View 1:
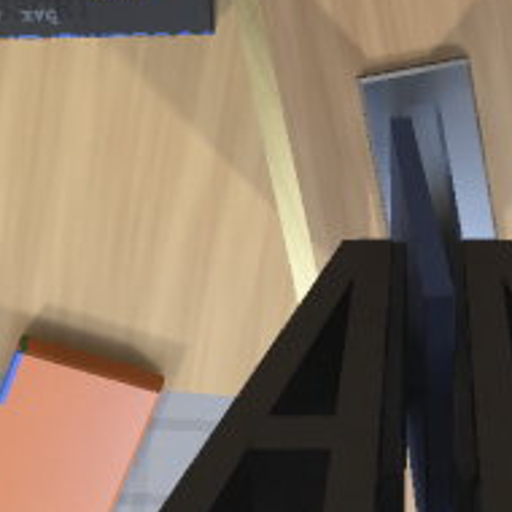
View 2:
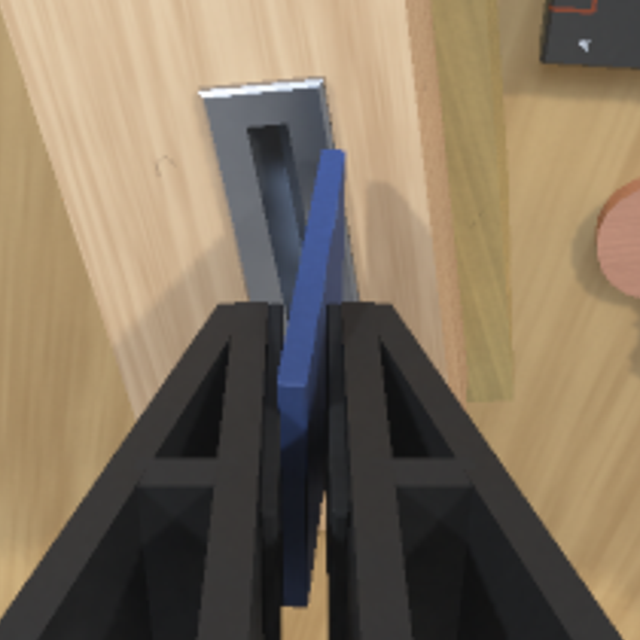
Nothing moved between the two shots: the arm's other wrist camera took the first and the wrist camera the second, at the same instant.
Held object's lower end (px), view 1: (401, 230)
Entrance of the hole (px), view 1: (440, 221)
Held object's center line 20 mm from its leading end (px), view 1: (422, 347)
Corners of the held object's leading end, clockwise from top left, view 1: (389, 117), (410, 116), (412, 336), (392, 338)
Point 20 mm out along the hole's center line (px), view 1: (469, 333)
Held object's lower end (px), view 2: (332, 261)
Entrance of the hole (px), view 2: (290, 245)
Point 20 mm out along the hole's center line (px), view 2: (262, 380)
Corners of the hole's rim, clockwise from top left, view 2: (246, 127), (287, 123), (330, 349), (293, 351)
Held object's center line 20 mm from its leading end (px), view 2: (310, 401)
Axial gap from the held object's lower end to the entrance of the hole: 1.8 mm
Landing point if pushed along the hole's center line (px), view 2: (334, 250)
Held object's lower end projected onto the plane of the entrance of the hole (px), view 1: (399, 221)
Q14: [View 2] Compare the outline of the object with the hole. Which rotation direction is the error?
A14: Clockwise
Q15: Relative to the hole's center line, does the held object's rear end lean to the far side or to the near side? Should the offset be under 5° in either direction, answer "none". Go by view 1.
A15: none
